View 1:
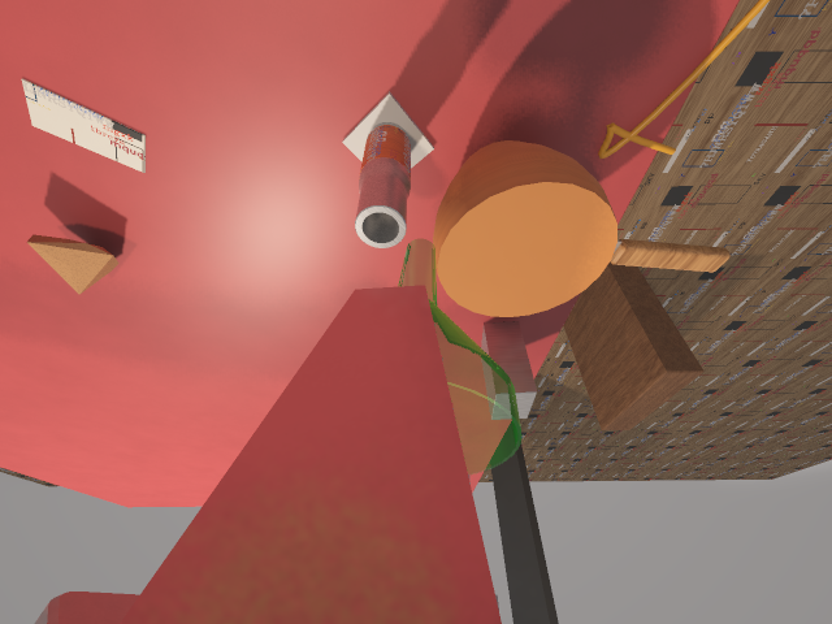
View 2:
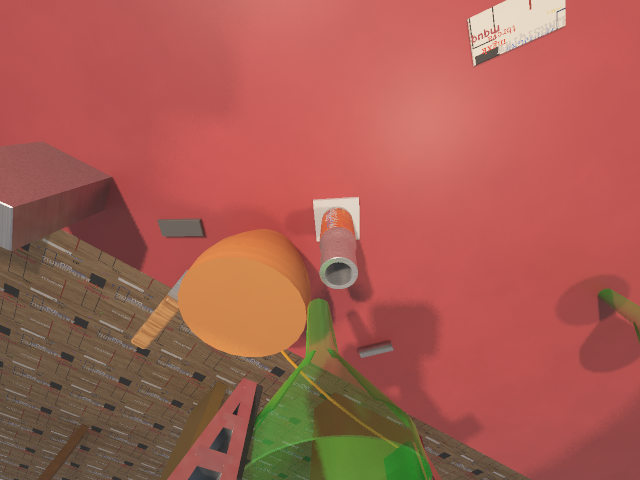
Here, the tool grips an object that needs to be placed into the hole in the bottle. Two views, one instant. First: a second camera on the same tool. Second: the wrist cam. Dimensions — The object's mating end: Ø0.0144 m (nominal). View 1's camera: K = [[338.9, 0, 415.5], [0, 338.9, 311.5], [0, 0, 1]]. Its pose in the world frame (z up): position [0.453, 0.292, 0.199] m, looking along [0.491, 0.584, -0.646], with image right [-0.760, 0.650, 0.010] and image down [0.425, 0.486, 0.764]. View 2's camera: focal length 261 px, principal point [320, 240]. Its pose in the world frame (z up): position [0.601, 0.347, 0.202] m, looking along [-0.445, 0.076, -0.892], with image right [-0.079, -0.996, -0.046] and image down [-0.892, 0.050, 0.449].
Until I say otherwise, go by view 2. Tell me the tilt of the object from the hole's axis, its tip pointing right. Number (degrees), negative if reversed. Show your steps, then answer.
Tip at [318, 307]
50 mm back along its center line: [325, 398]
If it were straight, that would be at [311, 400]
The difference has a component of 14.0 px right
At about 2.75 px/mm, that's 14.0 / 2.75 = 5.1 mm
Its rear end leans asin(5.1 / 50) = 6° that way, so its tip points left
So: -6
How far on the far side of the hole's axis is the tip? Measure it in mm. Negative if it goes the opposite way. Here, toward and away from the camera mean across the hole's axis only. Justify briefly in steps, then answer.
View 2: tip at [318, 307], hole at [338, 274]
View 1: tip at [420, 250], hole at [380, 228]
Let g be the gap along the axis, d the offset away from view 2's camera, and s the offset to the right in view 2
s ≈ -10.6 mm
In view 2 it looks 17.4 mm out along the axis: 0.56 g + 0.83 d + 0.05 s = 17.4
In view 1 it looks 6.6 mm out along the axis: 0.59 g - 0.57 d - 0.57 s = 6.6
Solving: g = 13.2 mm, d = 12.7 mm
So: 12.7
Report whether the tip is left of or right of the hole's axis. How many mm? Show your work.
Tip at [318, 307], hole at [338, 274]
Gap along the axis ≈ 13.2 mm
Pushed straight in, it lands at [319, 291]
Its miss has a component of 18.6 px left
Scale that way ≈ 1.76 px/mm
Offset = 18.6 / 1.76 = 10.6 mm
So: left, 10.6 mm
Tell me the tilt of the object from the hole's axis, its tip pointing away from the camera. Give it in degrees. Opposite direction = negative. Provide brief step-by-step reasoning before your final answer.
Tip at [318, 307]
50 mm back along its center line: [325, 398]
If it were straight, that would be at [311, 400]
The difference has a component of 1.7 px toward the camera
At about 1.7 px/mm, that's 1.7 / 1.7 = 1.0 mm
Its rear end leans asin(1.0 / 50) = 1° that way, so its tip points away from the camera
So: 1
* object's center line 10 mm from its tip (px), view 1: [419, 266]
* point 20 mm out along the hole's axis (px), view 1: [377, 260]
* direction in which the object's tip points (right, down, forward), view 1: [0.07, -0.71, 0.70]
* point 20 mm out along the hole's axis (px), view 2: [339, 297]
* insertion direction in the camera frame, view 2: [0.05, -0.45, 0.89]
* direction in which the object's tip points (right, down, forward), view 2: [-0.06, -0.43, 0.90]
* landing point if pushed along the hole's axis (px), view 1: [420, 230]
